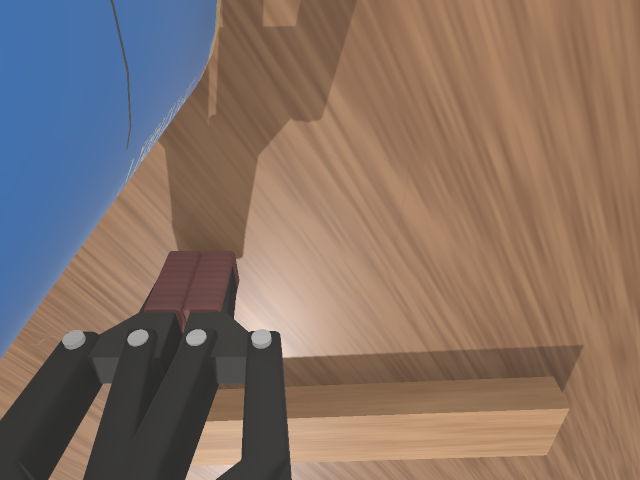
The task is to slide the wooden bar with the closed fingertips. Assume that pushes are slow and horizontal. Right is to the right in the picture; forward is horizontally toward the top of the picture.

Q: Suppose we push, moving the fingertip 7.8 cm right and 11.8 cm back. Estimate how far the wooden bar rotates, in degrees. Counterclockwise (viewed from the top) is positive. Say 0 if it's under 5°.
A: 0

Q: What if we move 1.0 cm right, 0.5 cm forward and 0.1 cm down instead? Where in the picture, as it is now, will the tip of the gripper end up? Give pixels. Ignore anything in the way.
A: (237, 251)
